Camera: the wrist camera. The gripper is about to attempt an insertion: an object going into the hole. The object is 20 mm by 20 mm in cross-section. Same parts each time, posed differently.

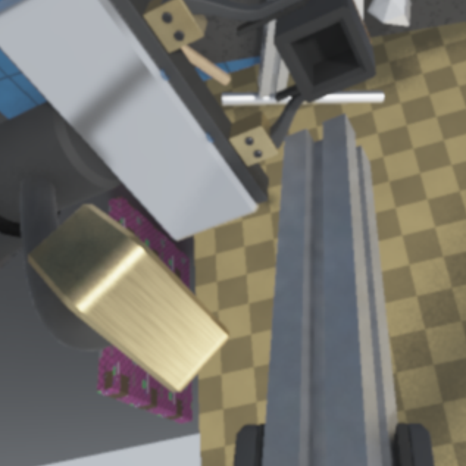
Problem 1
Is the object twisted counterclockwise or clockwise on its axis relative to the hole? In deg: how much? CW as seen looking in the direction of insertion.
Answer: 0°
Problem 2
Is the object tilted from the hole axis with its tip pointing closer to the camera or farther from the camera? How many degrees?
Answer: 0°
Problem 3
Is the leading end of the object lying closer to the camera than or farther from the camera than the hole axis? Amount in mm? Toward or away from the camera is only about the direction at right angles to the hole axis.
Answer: farther, 0.1 mm
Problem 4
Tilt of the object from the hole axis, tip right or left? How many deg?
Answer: 0°

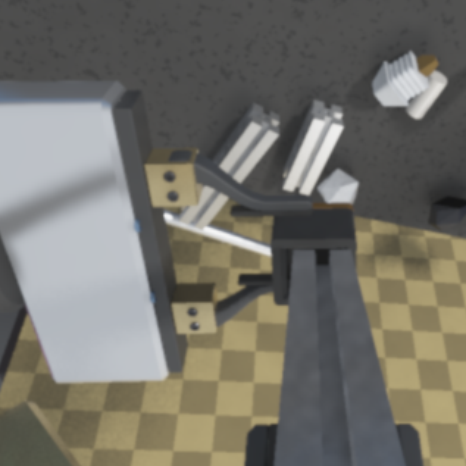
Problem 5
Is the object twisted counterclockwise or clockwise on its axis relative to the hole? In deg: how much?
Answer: clockwise, 1°
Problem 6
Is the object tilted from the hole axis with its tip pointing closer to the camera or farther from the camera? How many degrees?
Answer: farther, 19°
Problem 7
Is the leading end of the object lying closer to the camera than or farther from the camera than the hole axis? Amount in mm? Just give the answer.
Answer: closer, 6.2 mm
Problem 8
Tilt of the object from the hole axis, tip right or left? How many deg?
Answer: left, 1°

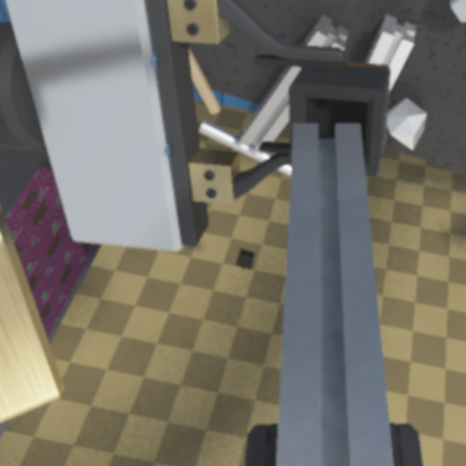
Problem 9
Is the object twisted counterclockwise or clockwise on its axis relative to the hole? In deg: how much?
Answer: 0°
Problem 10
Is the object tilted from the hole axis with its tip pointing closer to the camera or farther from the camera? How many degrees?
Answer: closer, 7°
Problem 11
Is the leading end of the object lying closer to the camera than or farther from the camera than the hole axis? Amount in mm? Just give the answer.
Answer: 0.0 mm
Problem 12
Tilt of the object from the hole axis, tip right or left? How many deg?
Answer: left, 14°

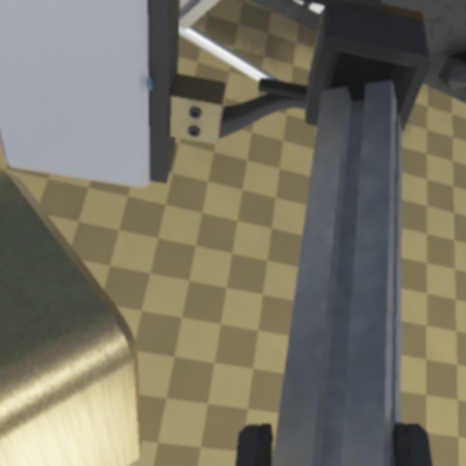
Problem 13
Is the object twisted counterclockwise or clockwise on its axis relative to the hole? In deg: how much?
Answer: counterclockwise, 26°
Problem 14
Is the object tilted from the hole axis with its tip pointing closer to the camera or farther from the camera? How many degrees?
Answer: closer, 5°
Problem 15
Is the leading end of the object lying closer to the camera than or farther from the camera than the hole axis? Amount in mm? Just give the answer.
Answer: farther, 2.2 mm
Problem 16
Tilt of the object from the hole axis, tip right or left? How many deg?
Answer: right, 3°

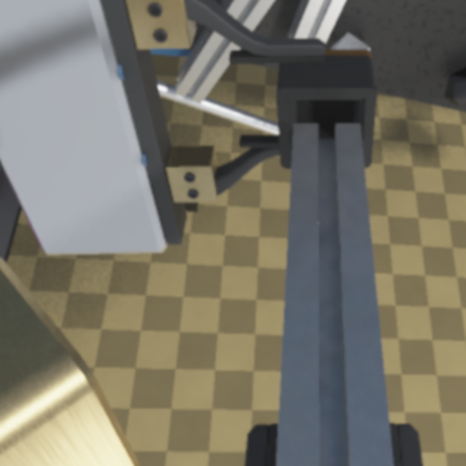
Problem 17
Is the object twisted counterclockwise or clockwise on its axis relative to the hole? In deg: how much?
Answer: 0°
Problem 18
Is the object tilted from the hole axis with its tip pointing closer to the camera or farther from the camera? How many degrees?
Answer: 0°
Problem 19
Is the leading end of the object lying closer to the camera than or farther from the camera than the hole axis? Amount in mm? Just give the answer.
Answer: 0.0 mm
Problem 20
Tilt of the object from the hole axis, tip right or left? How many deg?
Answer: 0°
